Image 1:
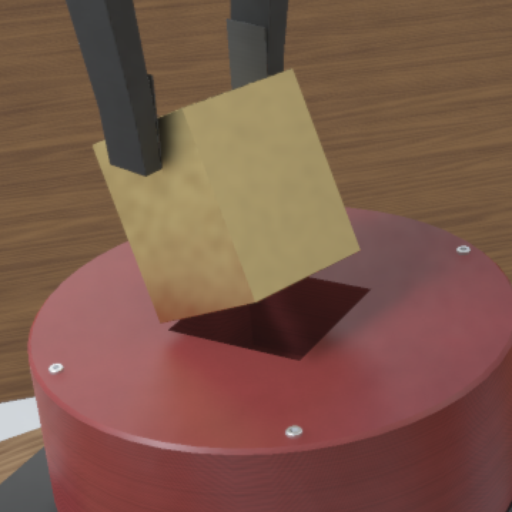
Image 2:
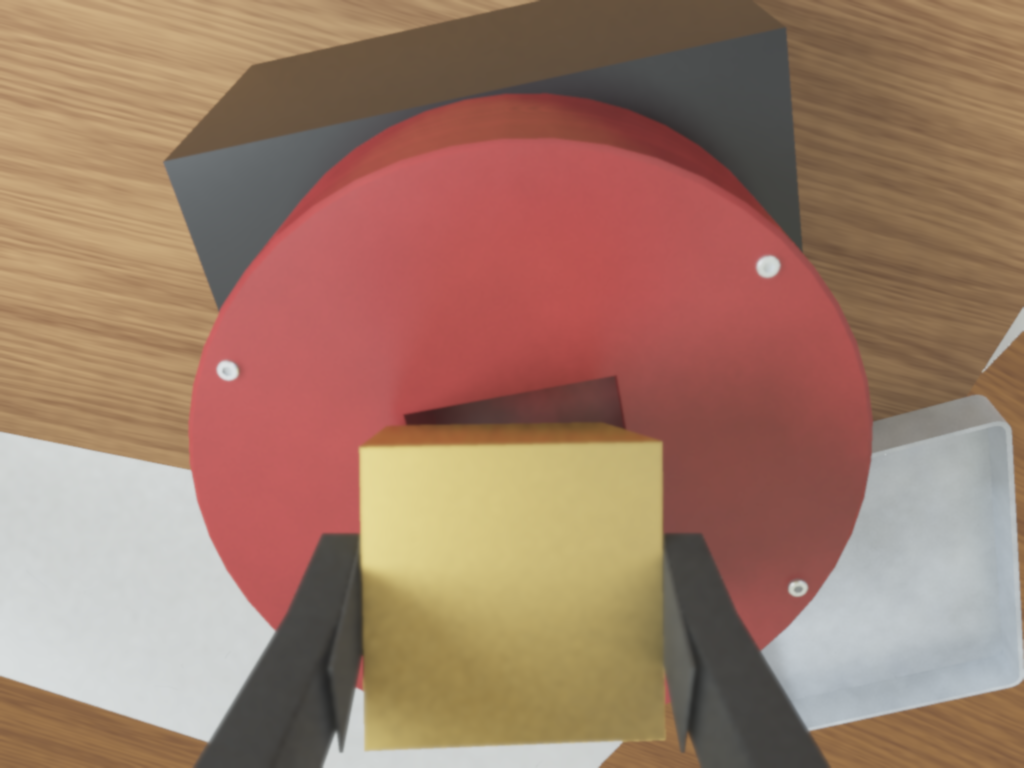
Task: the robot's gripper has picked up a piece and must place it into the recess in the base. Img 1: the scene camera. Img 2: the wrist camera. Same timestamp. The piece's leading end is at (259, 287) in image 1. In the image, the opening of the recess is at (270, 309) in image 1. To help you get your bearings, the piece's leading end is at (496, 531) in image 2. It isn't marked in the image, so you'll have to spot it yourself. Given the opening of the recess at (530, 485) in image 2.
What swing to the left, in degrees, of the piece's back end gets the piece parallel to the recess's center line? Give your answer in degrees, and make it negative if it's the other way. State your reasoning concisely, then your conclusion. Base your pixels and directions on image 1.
Leading end at (259, 287)
50 mm back along its center line: (210, 156)
If it were straight, that would be at (246, 159)
The difference has a component of 36.8 px to the left
At about 2.86 px/mm, that's 36.8 / 2.86 = 12.9 mm
Its back end leans asin(12.9 / 50) = 15° that way, so its leading end points to the right
Final answer: -15
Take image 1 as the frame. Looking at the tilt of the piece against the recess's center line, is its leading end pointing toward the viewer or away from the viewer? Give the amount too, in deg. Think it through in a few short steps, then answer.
If it were straight, the piece would be seen about 62° from end-on
It's seen about 84° from end-on
Its back end leans 84 - 62 = 22° away from the viewer, so its leading end points toward the viewer
Final answer: Toward, 22 degrees
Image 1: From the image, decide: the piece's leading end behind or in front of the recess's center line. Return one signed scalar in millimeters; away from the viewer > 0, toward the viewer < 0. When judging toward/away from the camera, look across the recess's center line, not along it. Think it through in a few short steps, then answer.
Image 1: leading end at (259, 287), recess at (270, 309)
Image 2: leading end at (496, 531), recess at (530, 485)
Let g be the gap along the axis, d the offset away from image 1's camera, and s the offset to the right in image 1
s ≈ -3.1 mm
In image 1 it looks 8.2 mm out along the axis: 0.87 g + 0.49 d = 8.2
In image 2 it looks 11.2 mm out along the axis: 0.54 g - 0.58 d + 0.62 s = 11.2
Solving: g = 14.5 mm, d = -9.1 mm
Final answer: -9.1
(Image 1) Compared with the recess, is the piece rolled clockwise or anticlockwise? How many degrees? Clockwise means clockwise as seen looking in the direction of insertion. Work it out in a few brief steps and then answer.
Across its leading end, its midline runs from (205, 313) to (309, 262)
Matched to the recess, that would run from (216, 311) to (298, 265)
So it's rolled about 12° clockwise
Final answer: Clockwise, 12 degrees
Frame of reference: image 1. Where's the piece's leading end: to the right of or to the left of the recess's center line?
Left
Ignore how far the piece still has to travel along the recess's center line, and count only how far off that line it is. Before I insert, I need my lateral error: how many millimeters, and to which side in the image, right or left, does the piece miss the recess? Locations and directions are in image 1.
3.1 mm, left
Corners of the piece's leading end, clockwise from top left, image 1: (160, 323), (263, 274), (360, 250), (255, 302)
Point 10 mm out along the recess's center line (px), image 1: (268, 285)
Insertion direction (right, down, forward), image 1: [0.12, 0.90, 0.42]
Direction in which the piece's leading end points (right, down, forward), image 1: [0.36, 0.93, 0.04]
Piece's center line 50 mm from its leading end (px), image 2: (508, 572)
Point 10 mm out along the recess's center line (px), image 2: (530, 506)
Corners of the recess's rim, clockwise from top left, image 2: (403, 414), (616, 375), (648, 552), (453, 584)
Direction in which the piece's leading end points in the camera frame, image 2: [-0.06, -0.01, 1.00]
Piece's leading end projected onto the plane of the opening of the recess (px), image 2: (497, 499)
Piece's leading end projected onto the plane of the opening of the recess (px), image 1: (263, 322)
